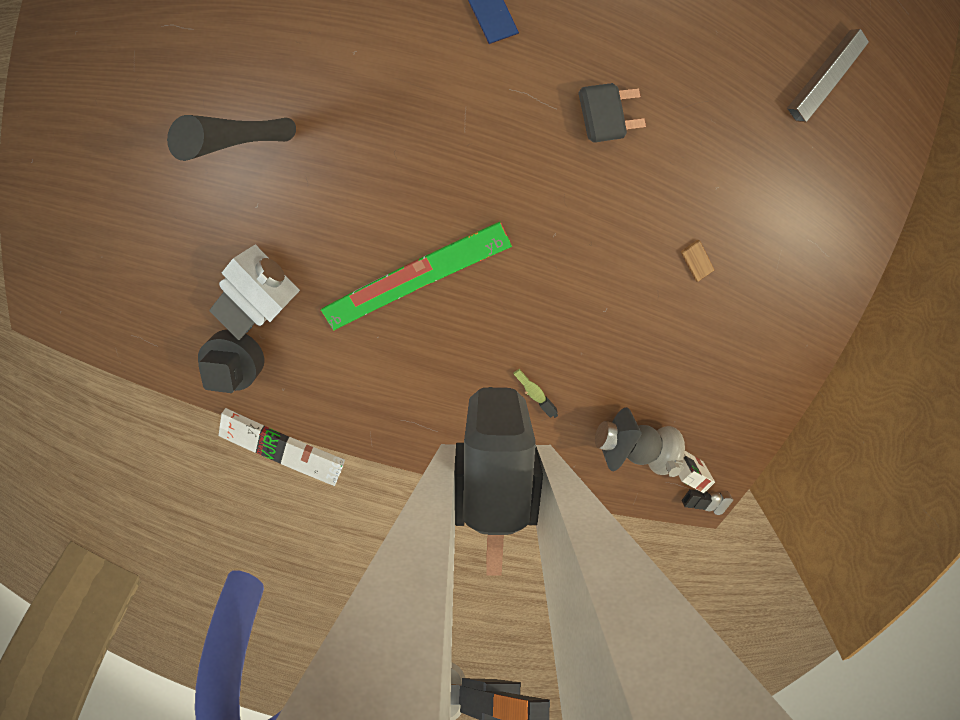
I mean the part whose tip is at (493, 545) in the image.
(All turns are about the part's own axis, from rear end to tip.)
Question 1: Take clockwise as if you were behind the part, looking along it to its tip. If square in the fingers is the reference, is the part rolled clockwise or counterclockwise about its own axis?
clockwise

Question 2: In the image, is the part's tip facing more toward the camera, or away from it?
away

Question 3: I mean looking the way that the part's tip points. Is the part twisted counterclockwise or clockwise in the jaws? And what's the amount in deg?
2° clockwise
